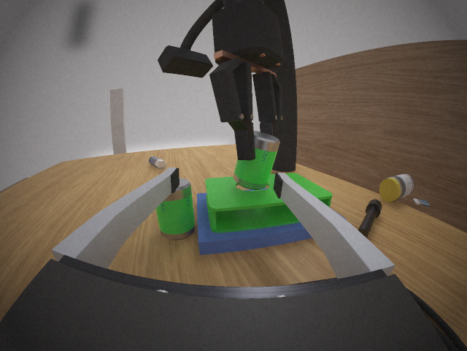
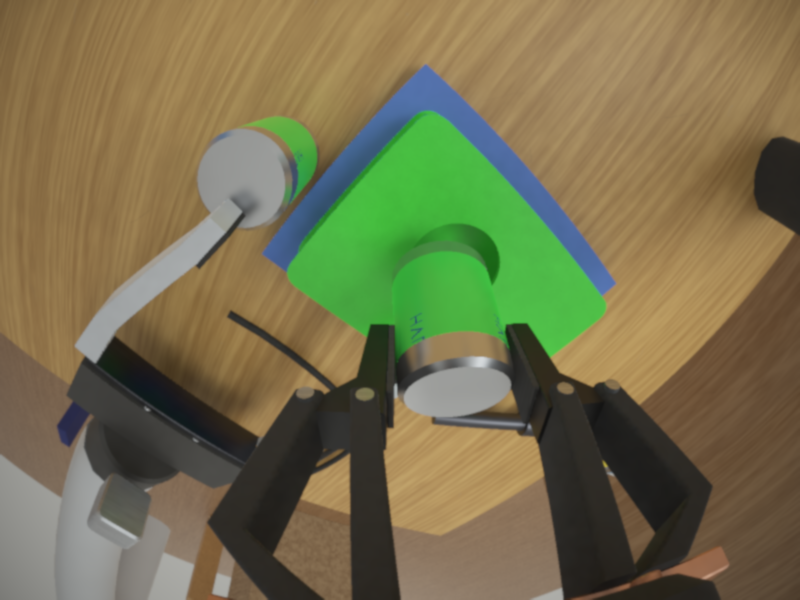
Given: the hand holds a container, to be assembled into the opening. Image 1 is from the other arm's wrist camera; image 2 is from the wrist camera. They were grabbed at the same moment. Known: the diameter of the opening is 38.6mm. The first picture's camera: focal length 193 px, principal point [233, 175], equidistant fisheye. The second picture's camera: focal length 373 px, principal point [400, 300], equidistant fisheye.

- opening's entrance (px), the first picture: [252, 185]
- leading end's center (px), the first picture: [249, 182]
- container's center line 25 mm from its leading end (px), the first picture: [255, 161]
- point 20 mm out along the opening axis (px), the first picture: [252, 167]
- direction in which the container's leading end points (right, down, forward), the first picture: [-0.22, 0.89, 0.39]
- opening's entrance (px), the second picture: [454, 267]
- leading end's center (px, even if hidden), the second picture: [438, 274]
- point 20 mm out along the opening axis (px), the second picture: [462, 292]
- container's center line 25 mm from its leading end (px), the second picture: [446, 323]
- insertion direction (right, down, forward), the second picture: [-0.01, -0.54, 0.84]
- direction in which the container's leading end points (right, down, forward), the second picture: [-0.05, -0.74, 0.67]
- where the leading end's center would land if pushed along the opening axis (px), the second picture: [437, 267]
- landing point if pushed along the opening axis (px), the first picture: [249, 187]
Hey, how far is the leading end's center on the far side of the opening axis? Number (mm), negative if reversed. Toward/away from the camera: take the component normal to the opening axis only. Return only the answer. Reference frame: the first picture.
-6.4
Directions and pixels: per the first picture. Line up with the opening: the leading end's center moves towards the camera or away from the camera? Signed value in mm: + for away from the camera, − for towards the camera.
6.4
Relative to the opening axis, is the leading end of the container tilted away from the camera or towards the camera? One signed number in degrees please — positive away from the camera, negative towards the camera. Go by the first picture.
6
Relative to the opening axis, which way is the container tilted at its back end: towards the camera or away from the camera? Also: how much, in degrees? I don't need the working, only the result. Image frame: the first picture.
6° towards
